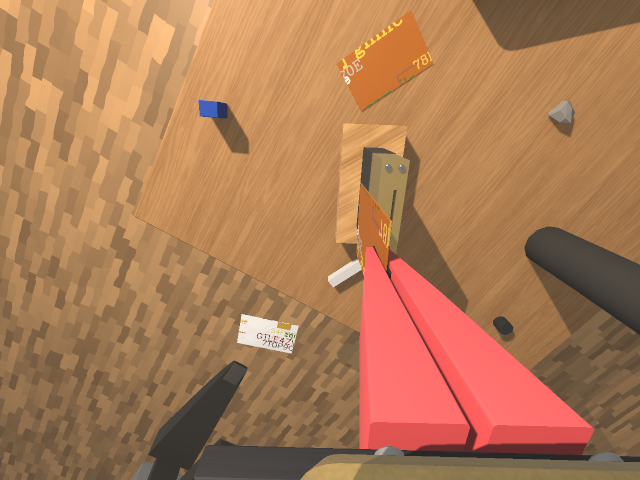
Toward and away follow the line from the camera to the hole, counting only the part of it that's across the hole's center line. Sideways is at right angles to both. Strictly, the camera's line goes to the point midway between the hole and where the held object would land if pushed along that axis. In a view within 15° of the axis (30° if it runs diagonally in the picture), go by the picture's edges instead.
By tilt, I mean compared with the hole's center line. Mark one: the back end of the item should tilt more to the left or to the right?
left
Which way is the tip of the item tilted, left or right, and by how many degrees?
Left, 2.0 degrees
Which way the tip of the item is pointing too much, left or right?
It points too much to the left.
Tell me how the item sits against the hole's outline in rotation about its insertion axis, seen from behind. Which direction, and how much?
Counterclockwise, 1.8 degrees
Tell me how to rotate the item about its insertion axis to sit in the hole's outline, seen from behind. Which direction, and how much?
Clockwise, 1.8 degrees
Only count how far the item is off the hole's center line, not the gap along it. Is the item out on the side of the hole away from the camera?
No
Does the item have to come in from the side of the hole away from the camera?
No
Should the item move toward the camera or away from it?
away
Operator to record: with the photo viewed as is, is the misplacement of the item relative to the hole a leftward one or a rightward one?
Leftward
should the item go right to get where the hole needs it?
yes
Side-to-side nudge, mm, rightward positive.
19.2 mm
